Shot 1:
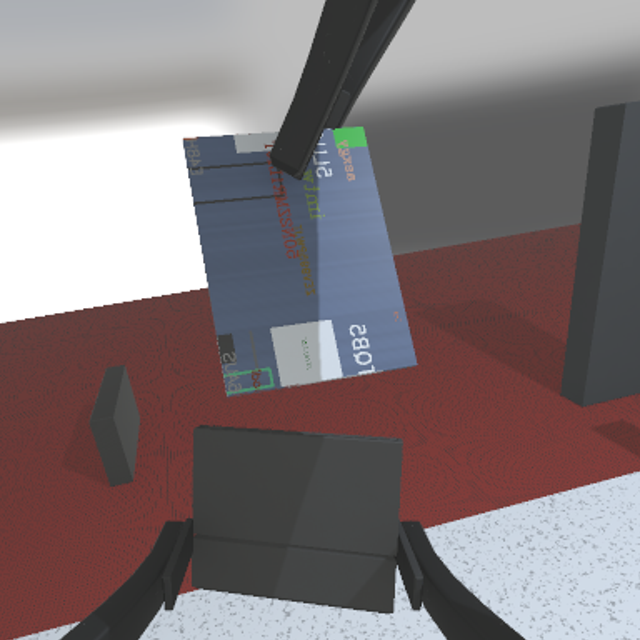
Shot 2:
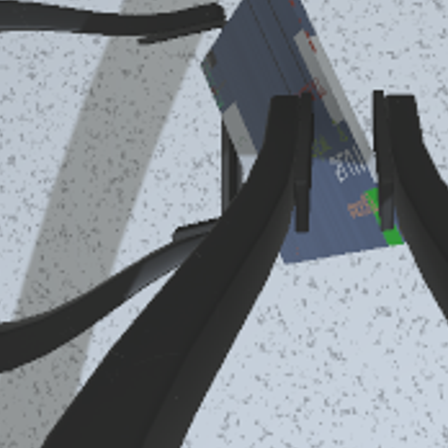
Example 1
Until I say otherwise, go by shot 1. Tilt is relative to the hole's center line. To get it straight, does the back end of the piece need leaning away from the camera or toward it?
Toward the camera
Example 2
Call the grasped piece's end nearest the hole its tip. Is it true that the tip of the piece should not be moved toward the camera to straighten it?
Yes
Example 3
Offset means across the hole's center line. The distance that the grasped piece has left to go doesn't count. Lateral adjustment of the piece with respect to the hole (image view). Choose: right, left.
Left
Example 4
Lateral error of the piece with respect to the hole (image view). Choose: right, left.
Right
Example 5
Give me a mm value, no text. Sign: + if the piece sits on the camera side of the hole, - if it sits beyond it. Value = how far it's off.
-1.3
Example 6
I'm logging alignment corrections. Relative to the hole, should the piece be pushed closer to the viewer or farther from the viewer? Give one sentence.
It should be pushed closer to the viewer.
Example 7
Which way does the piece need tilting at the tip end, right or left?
Left
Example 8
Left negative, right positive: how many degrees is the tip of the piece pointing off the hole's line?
13.1°
